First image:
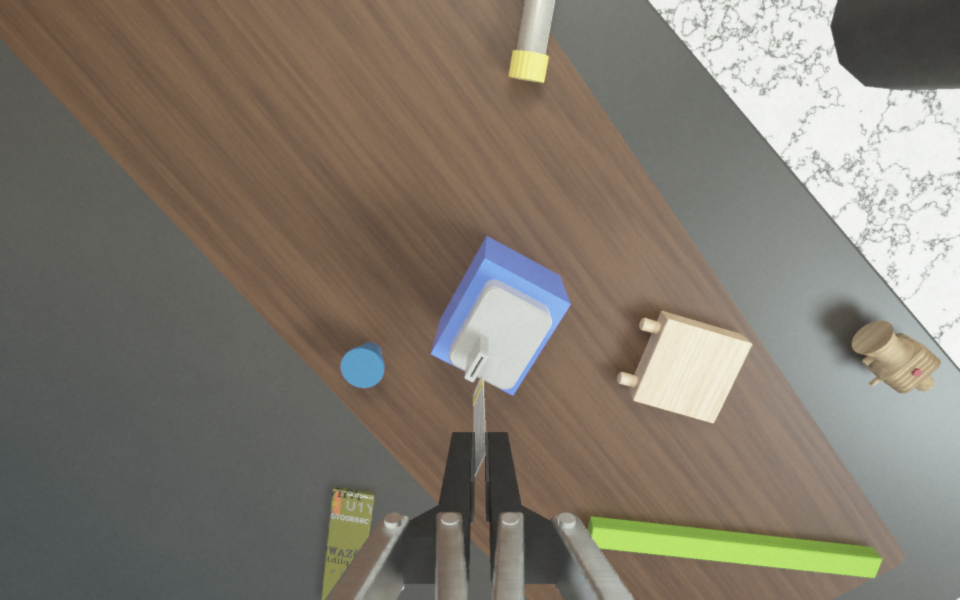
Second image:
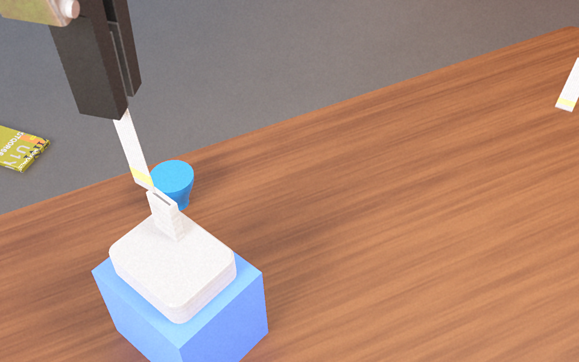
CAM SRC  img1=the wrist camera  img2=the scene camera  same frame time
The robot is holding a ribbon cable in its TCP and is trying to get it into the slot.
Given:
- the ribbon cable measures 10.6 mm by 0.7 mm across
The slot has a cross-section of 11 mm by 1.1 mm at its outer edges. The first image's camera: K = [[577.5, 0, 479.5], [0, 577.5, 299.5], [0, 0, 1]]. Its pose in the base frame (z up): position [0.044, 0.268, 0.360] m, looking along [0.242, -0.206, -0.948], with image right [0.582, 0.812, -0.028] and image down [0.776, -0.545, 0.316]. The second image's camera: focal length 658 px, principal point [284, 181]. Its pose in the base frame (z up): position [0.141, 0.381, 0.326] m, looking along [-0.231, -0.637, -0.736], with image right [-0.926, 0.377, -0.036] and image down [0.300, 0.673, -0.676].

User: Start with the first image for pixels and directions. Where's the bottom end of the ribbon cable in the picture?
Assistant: [478, 384]
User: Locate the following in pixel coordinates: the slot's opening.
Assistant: [476, 367]
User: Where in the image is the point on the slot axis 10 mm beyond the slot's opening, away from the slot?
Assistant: [475, 377]
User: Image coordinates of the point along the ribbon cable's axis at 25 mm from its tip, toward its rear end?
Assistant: [479, 414]
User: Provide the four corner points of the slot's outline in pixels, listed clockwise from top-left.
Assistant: [481, 356], [483, 358], [471, 377], [469, 376]
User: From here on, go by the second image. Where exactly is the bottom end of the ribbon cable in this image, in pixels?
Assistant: [145, 187]
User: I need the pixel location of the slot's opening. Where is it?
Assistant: [161, 198]
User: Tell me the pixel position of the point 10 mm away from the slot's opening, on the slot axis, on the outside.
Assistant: [157, 181]
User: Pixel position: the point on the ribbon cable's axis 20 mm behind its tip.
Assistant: [133, 153]
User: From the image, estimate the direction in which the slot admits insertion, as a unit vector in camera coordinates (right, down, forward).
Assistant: [0.04, 0.68, 0.74]
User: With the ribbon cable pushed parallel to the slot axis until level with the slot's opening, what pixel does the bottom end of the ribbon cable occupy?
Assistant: [148, 197]
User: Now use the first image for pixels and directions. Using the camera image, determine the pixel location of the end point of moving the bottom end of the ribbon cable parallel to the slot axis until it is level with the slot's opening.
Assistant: [478, 378]
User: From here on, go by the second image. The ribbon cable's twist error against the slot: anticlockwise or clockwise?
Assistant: The twist error is anticlockwise.
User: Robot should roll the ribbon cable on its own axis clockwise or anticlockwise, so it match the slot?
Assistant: clockwise
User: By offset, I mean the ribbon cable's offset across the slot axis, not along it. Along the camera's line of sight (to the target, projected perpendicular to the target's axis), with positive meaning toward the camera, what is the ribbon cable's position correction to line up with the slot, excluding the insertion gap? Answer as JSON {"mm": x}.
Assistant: {"mm": 2}
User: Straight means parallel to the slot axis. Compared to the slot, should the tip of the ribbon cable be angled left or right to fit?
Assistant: Left.
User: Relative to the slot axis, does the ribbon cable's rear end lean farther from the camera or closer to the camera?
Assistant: closer
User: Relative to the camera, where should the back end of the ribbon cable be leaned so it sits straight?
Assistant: Away from the camera
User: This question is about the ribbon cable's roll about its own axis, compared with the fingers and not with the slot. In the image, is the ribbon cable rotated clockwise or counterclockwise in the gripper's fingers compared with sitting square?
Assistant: clockwise
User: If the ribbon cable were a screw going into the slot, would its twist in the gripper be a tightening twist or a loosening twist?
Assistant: It would be a tightening twist of 22 degrees.
